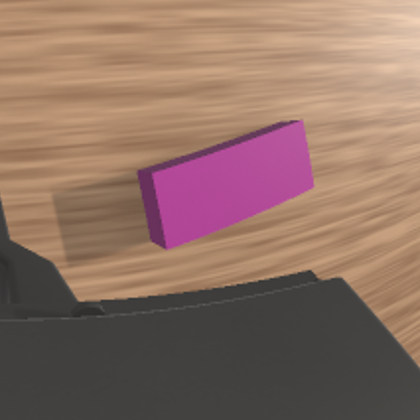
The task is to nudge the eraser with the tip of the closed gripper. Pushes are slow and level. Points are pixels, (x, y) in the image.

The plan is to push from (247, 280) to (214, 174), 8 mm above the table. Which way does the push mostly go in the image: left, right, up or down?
up

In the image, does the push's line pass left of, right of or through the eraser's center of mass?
Left of it

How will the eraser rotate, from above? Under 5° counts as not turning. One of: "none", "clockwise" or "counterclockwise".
clockwise
